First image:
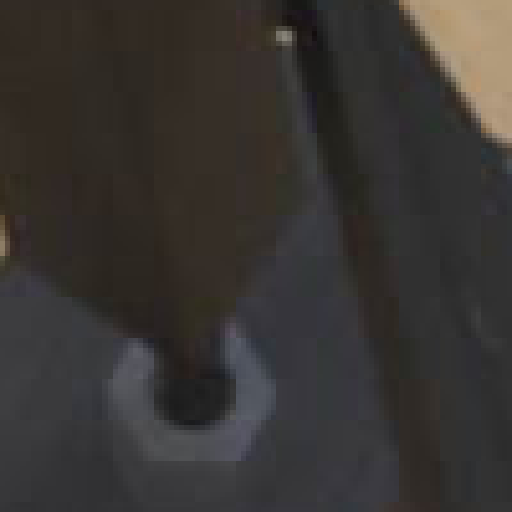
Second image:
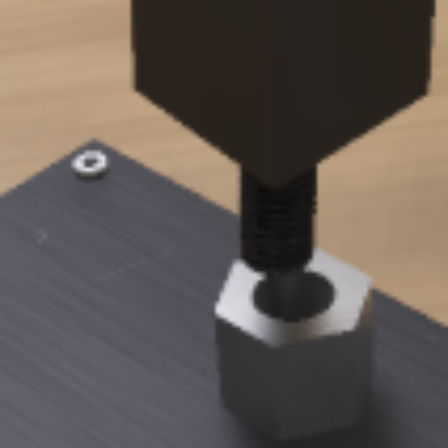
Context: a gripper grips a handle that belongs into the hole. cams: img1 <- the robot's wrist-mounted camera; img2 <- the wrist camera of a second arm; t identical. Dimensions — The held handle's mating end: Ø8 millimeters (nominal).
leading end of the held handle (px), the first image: [187, 340]
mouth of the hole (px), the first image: [191, 387]
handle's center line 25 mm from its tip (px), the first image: [153, 206]
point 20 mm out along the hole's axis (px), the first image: [186, 270]
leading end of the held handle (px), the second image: [276, 252]
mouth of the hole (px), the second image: [293, 295]
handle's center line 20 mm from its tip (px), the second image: [279, 107]
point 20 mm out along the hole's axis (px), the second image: [286, 141]
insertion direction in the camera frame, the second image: [0.11, 0.72, 0.68]
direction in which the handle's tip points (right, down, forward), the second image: [0.06, 0.64, 0.77]
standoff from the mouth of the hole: 5.8 mm
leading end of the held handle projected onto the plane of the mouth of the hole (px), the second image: [278, 295]
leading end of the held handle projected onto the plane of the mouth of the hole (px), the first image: [188, 373]
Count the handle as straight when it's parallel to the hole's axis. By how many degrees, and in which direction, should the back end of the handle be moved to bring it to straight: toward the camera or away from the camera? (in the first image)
4°, away from the camera
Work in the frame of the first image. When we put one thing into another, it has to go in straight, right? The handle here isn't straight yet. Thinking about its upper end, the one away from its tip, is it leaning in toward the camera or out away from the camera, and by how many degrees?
In toward the camera, 4 degrees.
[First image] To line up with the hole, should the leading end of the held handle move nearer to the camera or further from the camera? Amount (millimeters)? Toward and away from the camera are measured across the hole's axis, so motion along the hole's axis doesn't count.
nearer, 1.5 mm
